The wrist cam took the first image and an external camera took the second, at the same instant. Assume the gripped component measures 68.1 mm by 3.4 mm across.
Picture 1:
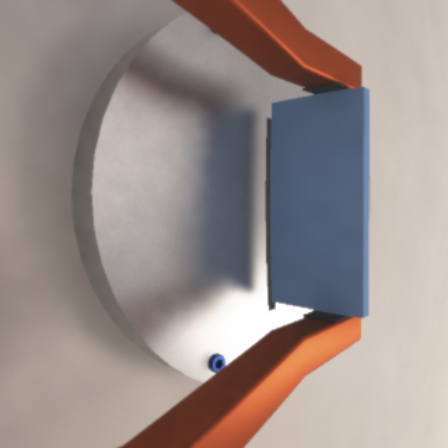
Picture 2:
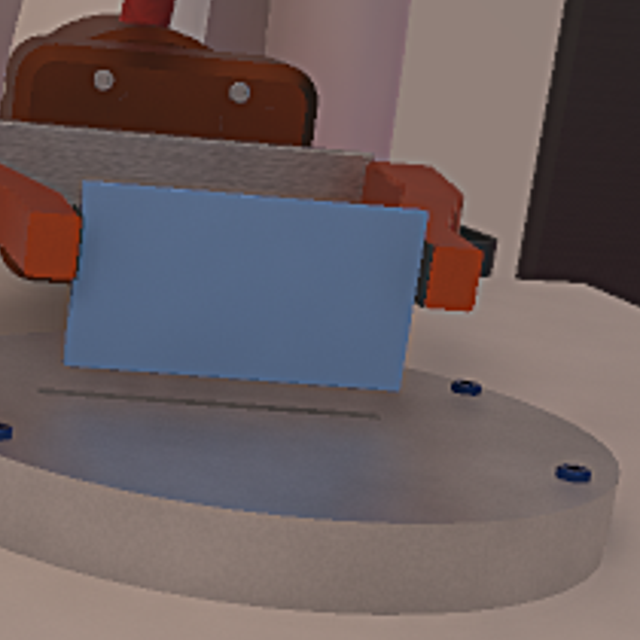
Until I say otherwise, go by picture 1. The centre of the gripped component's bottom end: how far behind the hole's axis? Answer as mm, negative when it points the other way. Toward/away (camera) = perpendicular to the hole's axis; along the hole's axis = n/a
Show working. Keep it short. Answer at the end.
Picture 1: leading end at (273, 202), hole at (269, 215)
Picture 2: leading end at (232, 377), hole at (210, 403)
Let g be the gap along the axis, d the offset away from picture 1's camera, and s the offset downward in picture 1
s ≈ -4.4 mm
In picture 1 it looks 1.0 mm out along the axis: 0.74 g + 0.68 d + 0.01 s = 1.0
In picture 2 it looks 5.8 mm out along the axis: 0.97 g - 0.23 d - 0.04 s = 5.8
Solving: g = 4.9 mm, d = -3.8 mm
Answer: -3.8
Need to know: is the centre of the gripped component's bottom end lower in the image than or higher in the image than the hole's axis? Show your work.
Leading end at (273, 202), hole at (269, 215)
Gap along the axis ≈ 4.9 mm
Pushed straight in, it lands at (262, 202)
Its miss has a component of 12.6 px toward the top of the picture
Scale that way ≈ 2.86 px/mm
Offset = 12.6 / 2.86 = 4.4 mm
Answer: Higher
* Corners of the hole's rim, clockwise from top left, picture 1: (266, 117), (275, 119), (276, 309), (268, 311)
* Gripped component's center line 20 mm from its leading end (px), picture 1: (320, 202)
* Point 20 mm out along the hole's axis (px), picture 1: (315, 216)
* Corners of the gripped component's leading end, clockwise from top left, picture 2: (62, 362), (394, 387), (399, 391), (64, 366)
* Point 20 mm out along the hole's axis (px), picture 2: (223, 304)
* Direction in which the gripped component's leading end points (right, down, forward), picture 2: [-0.10, 0.95, 0.31]
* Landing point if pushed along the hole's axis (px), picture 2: (228, 400)
